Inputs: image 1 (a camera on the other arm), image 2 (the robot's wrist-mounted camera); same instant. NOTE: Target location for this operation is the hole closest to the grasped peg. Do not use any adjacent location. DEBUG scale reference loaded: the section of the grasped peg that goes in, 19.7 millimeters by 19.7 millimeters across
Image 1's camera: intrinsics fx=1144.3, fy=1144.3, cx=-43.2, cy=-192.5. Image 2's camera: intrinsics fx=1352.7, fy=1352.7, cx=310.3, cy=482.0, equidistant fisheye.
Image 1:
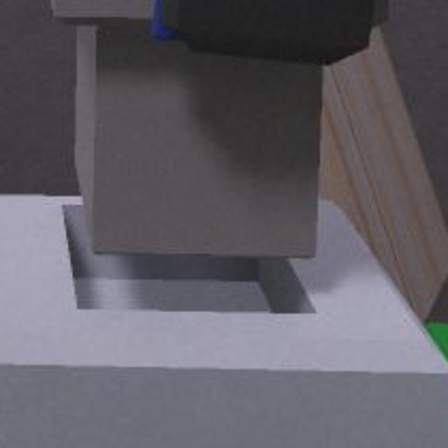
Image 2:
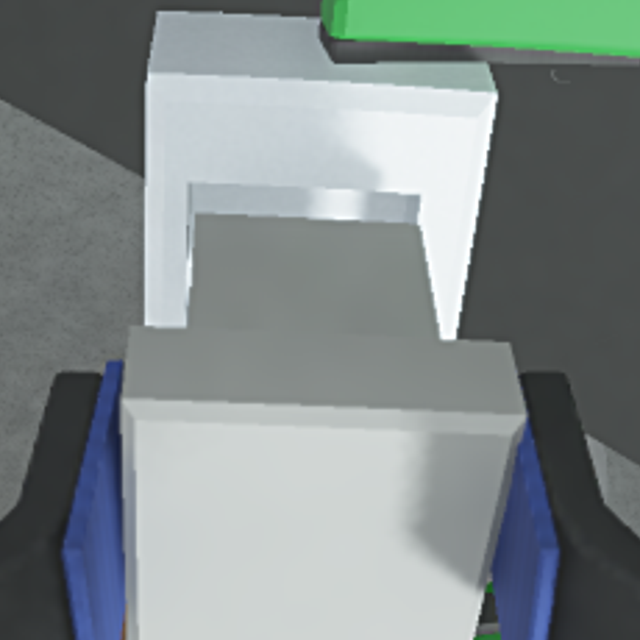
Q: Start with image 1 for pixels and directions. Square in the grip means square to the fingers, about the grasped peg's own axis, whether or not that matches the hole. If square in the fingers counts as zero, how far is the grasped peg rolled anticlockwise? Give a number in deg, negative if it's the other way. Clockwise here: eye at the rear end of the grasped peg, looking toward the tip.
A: -4
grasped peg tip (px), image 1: [184, 209]
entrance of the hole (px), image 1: [177, 254]
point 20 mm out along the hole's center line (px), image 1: [182, 53]
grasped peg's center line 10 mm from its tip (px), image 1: [187, 109]
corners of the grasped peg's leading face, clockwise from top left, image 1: [79, 168], [258, 171], [308, 258], [96, 254]
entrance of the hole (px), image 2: [297, 283]
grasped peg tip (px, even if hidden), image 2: [300, 306]
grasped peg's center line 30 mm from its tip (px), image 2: [310, 539]
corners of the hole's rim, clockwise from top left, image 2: [188, 182], [422, 194], [395, 376], [183, 367]
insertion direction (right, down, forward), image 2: [-0.03, -0.68, 0.74]
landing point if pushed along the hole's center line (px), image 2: [299, 279]
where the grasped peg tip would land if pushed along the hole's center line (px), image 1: [183, 254]
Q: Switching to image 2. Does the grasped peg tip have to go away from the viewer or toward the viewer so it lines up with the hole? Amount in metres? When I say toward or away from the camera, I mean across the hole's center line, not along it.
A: away, 0.0005 m
